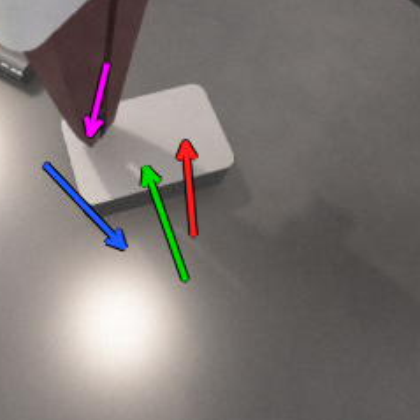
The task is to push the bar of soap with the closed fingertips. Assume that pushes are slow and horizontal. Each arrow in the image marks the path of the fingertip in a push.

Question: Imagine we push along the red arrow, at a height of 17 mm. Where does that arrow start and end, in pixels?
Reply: From [193, 234] to [185, 143]

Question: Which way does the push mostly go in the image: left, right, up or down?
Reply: up

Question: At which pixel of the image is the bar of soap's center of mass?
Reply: [144, 149]

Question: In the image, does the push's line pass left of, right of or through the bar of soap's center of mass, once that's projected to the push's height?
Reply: Right of it

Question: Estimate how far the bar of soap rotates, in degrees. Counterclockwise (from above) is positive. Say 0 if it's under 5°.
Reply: 31
